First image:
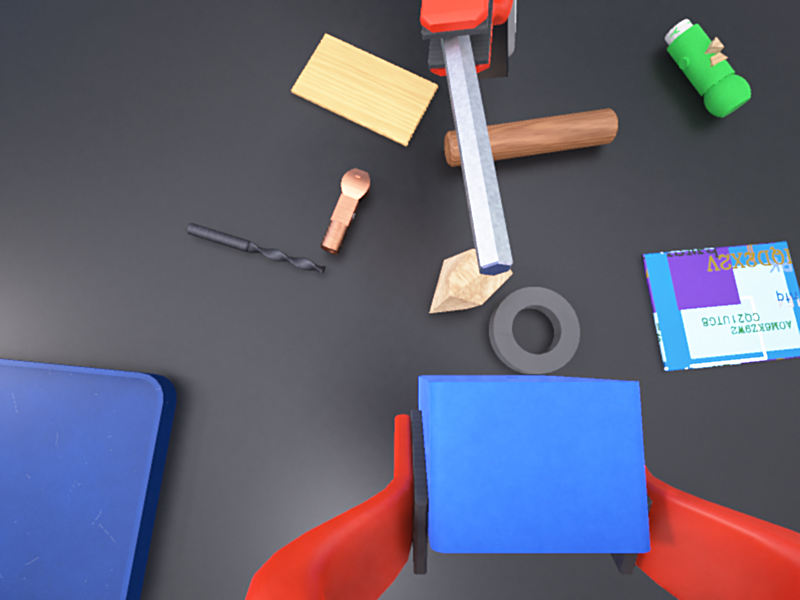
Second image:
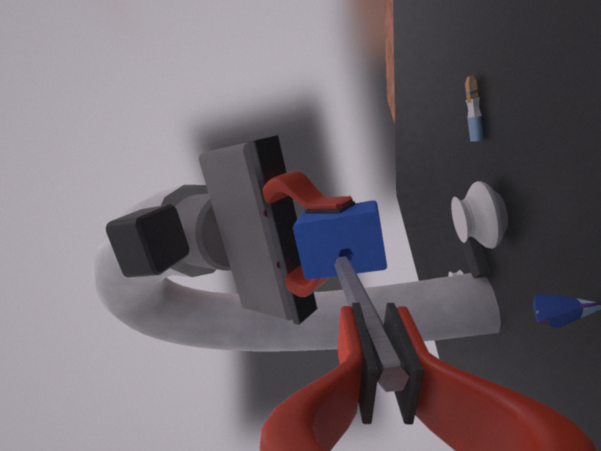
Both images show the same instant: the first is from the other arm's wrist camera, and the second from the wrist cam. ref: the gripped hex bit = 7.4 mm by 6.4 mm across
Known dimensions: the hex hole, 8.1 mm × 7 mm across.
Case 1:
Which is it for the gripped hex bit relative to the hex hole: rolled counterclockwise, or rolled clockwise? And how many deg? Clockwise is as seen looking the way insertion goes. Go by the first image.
3° clockwise
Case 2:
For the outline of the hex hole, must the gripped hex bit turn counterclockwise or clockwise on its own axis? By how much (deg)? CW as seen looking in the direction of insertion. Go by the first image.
3° counterclockwise
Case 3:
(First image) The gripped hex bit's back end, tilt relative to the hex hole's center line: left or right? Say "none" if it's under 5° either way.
Left
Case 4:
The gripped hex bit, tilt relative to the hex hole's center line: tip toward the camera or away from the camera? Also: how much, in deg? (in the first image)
10° toward
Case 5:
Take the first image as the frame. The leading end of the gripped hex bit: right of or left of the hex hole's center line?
Left
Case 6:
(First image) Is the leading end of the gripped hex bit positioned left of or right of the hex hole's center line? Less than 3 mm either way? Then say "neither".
Left
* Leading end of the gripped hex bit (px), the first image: [495, 269]
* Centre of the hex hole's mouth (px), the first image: [523, 377]
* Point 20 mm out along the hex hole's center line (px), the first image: [520, 278]
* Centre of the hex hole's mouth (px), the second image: [346, 255]
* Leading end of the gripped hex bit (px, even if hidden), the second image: [342, 263]
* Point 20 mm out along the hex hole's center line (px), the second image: [344, 271]
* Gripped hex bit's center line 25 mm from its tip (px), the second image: [350, 283]
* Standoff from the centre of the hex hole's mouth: 22 mm
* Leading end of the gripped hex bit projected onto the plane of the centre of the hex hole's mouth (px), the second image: [344, 246]
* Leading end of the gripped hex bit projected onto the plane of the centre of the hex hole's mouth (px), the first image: [499, 377]
